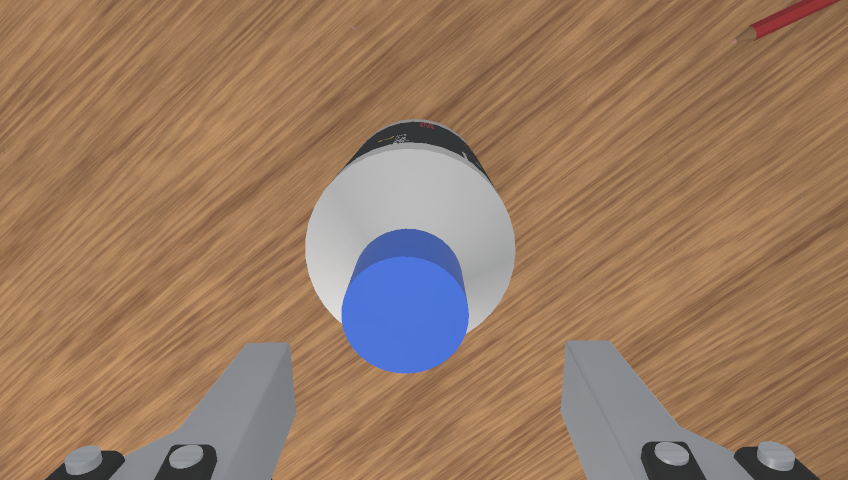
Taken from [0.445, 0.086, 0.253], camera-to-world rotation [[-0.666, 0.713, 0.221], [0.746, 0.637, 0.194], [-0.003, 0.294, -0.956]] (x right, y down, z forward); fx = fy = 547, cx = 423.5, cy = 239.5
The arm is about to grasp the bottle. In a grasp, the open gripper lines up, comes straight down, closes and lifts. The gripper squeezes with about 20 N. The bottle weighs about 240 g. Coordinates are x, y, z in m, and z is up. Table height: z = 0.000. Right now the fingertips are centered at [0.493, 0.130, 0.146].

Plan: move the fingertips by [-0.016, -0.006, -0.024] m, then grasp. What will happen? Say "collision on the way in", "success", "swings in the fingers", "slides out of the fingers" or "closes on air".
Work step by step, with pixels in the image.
Open fingertips: [336, 273] and [570, 271]
Their height above the table: 0.122 m
Way in: clear.
The fingers overlap it by 0.022 m from their tips.
Width at the pads: 0.029 m
Once gripped, the pads press on it head-on.
Weight: about 240 g
Center of mass: [413, 218], 0.002 m horizontally from the middle of where it's gripped
The pads can hold that.
Answer: success

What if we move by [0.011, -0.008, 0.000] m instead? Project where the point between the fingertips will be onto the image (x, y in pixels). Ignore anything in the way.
[368, 391]

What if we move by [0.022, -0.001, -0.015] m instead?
[369, 402]

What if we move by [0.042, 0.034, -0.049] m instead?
[419, 443]

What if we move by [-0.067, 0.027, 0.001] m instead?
[745, 245]

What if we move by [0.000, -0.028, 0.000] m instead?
[329, 301]

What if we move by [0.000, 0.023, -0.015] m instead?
[495, 401]

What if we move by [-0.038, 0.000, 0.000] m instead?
[551, 257]
